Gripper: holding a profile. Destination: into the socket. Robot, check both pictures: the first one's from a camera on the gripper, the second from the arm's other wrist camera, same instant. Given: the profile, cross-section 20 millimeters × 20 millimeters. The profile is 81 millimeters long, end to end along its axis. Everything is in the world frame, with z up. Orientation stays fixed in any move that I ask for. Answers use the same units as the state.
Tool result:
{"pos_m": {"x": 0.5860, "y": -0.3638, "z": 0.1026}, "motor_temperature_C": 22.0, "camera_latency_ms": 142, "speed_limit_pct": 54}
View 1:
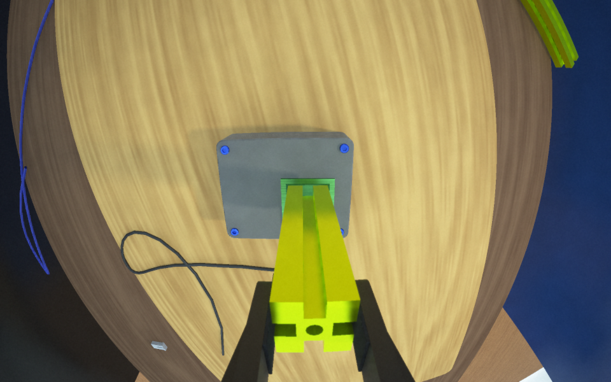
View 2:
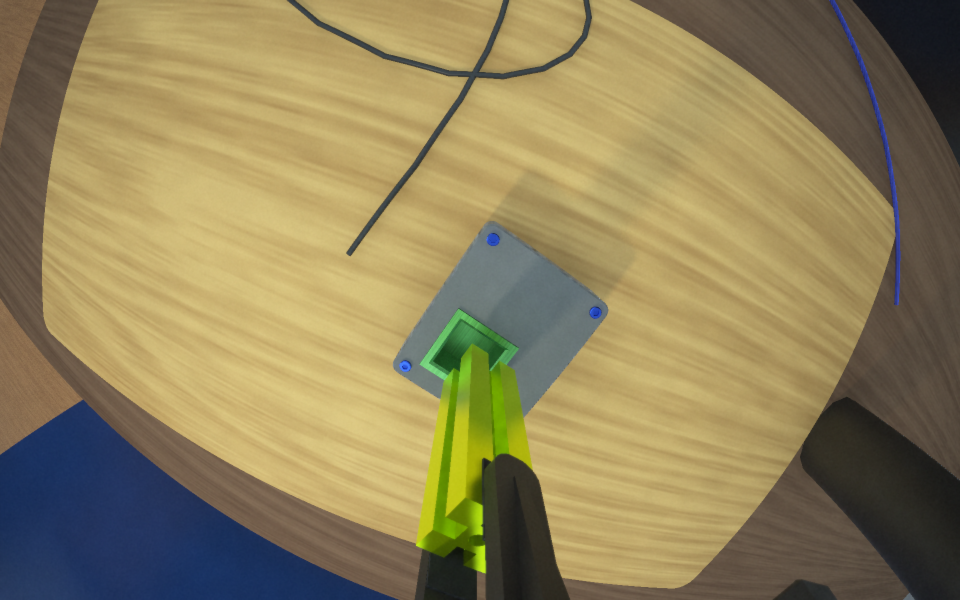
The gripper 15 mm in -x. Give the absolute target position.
{"x": 0.5710, "y": -0.3638, "z": 0.1026}
